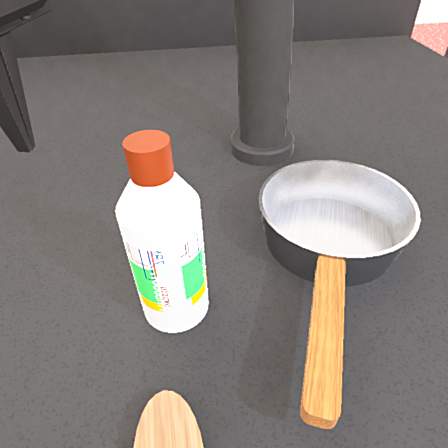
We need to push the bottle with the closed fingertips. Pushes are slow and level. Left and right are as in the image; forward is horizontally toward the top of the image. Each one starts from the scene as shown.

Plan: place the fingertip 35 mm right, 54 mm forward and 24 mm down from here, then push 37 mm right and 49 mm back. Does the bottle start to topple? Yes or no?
Yes

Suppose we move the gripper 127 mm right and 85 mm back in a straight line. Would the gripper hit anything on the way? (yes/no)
no
